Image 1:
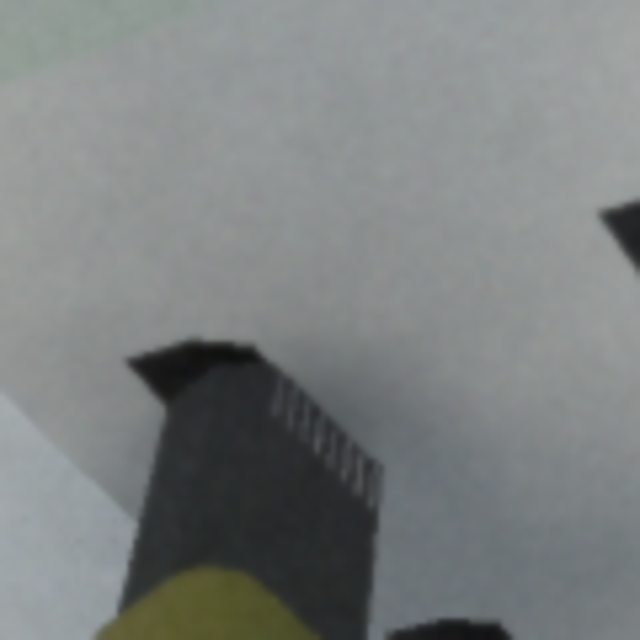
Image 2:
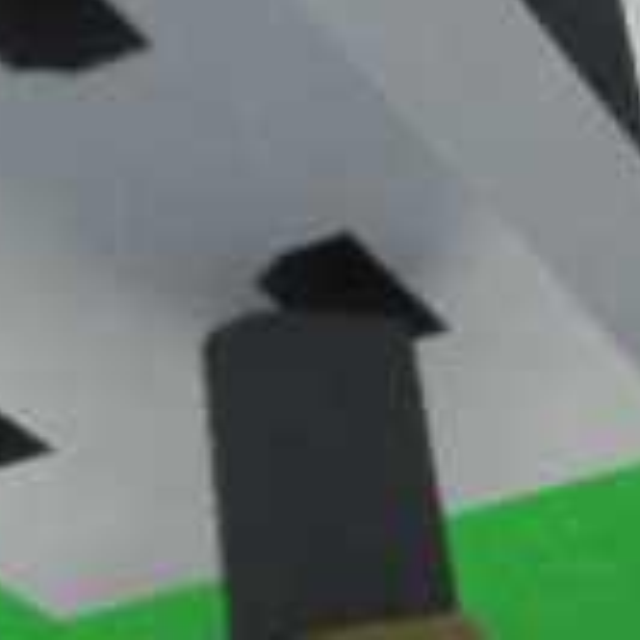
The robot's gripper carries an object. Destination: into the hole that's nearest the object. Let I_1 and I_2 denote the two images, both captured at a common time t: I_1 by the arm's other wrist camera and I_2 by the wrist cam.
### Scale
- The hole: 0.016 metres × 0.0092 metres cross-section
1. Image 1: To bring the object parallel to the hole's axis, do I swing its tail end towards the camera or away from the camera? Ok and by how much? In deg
Away, 15°

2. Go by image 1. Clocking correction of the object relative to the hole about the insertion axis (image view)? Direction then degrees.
CW 18 deg

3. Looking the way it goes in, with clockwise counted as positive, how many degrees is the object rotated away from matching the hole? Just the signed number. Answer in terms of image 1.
-18
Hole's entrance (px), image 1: (234, 404)
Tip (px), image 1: (286, 442)
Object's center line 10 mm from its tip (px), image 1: (266, 574)
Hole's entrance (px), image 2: (346, 299)
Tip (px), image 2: (295, 329)
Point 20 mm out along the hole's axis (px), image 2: (355, 626)
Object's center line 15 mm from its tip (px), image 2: (327, 585)
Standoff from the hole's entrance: 2.3 mm
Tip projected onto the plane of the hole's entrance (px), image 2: (295, 297)
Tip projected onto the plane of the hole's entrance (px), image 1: (286, 409)
